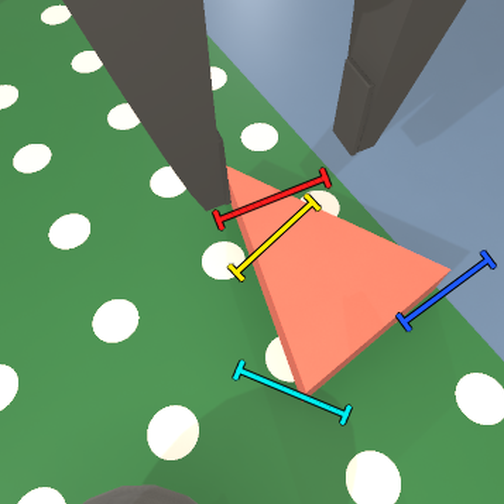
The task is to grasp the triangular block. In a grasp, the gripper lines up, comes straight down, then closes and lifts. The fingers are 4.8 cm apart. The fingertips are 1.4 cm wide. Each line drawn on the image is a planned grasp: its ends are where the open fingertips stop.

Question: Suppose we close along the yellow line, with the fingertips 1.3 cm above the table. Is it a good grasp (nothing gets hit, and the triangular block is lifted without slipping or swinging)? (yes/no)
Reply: yes
